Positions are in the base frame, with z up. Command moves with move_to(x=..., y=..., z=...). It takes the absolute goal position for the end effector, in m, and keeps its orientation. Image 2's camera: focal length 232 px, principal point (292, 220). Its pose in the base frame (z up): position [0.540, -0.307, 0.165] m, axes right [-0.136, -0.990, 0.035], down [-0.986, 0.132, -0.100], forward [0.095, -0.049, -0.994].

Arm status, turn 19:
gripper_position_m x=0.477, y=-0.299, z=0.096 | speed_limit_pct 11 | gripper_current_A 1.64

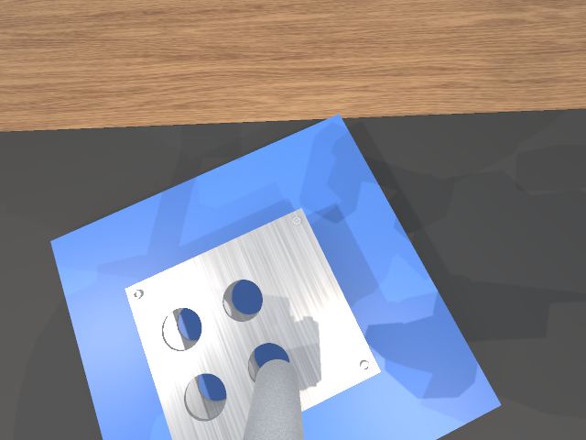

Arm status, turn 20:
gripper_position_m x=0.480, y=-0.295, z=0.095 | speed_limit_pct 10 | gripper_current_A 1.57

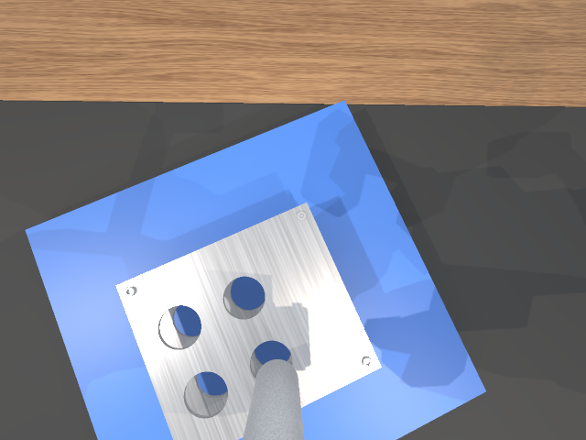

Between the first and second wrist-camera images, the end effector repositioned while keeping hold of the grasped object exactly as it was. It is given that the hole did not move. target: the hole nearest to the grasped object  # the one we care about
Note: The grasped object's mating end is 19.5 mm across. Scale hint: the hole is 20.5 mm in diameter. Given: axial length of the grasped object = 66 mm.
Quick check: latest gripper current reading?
1.57 A

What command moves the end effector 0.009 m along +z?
move_to(x=0.480, y=-0.295, z=0.104)

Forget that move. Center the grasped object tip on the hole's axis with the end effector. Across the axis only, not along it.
move_to(x=0.486, y=-0.293, z=0.095)
